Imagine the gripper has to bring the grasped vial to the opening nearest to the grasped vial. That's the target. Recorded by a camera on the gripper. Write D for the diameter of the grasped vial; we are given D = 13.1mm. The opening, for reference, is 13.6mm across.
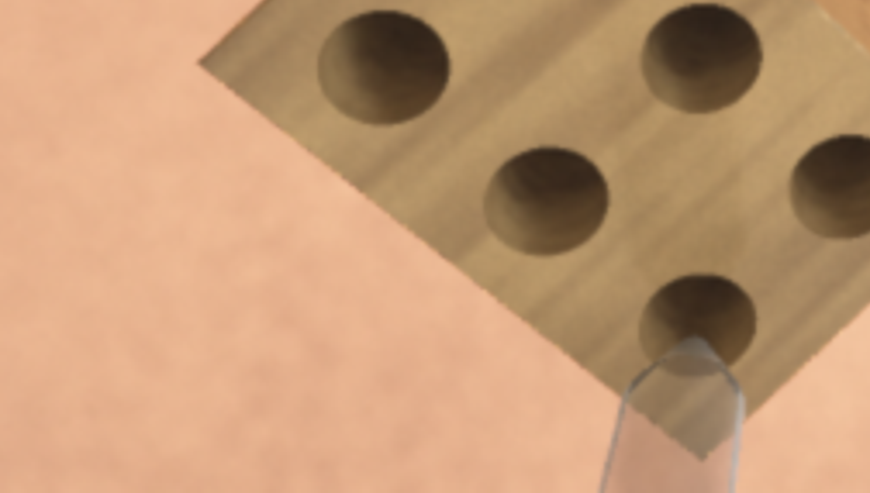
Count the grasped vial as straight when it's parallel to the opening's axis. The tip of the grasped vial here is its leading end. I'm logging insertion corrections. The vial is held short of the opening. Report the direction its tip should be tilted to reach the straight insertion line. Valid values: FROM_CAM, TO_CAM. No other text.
TO_CAM
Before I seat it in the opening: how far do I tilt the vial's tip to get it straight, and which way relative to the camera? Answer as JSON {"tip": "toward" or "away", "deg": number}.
{"tip": "toward", "deg": 4}
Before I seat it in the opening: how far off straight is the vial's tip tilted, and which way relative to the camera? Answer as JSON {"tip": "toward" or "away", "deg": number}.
{"tip": "away", "deg": 4}
